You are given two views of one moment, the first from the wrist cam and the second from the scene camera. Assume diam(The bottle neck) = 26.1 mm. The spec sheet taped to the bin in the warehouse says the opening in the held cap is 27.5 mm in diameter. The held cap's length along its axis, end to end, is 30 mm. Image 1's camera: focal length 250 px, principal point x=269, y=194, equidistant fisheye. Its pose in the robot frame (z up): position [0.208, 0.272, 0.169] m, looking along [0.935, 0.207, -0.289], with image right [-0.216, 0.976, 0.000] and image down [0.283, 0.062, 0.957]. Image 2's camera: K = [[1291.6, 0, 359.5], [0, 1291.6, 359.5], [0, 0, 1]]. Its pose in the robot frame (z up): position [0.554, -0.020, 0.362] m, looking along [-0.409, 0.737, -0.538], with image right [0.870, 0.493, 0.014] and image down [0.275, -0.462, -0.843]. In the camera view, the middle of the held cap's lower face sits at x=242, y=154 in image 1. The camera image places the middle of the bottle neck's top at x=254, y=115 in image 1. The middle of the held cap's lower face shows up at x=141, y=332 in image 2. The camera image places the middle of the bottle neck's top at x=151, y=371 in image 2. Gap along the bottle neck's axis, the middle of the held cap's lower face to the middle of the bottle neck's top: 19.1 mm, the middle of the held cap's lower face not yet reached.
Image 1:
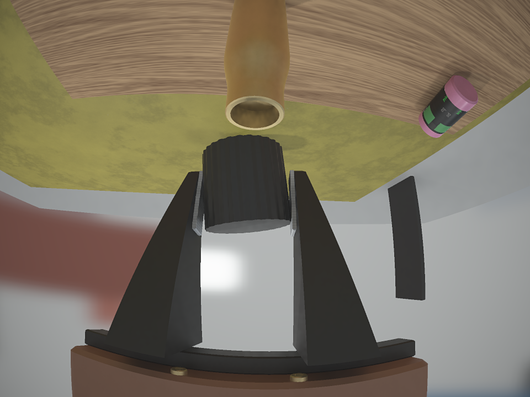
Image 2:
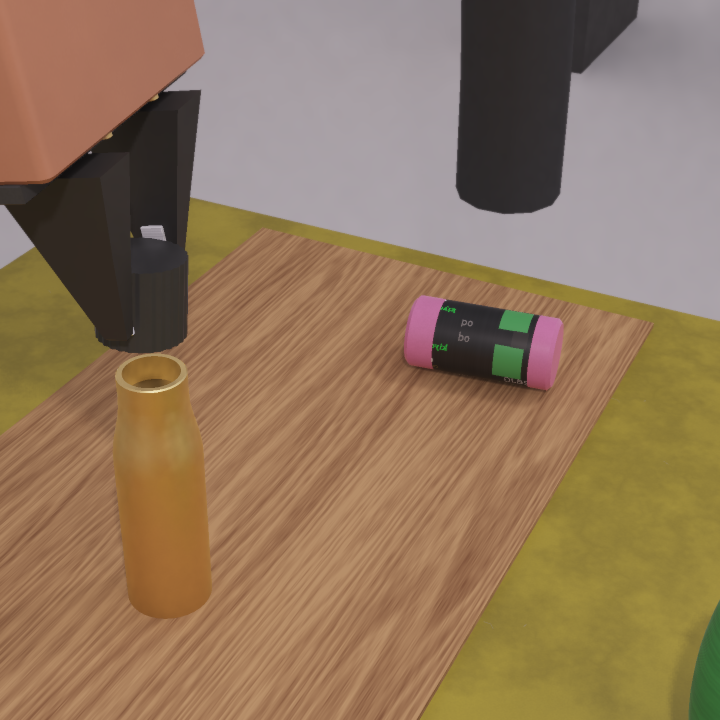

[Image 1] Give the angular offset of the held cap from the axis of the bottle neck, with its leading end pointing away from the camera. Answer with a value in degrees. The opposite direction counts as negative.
-1
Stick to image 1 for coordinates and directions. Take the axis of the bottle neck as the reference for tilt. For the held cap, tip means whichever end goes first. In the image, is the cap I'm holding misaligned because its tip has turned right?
No
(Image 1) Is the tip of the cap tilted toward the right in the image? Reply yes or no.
no
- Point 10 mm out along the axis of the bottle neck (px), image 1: x=254, y=134
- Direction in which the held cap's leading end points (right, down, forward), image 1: [-0.11, -0.96, 0.26]
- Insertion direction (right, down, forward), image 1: [0.00, -0.96, 0.29]
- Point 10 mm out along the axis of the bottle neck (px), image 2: x=149, y=348
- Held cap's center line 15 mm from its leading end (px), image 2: x=141, y=294
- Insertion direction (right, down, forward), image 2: [-0.01, 0.84, 0.54]
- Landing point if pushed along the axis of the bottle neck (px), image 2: x=145, y=378
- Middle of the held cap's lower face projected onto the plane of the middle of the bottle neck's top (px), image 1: x=244, y=115
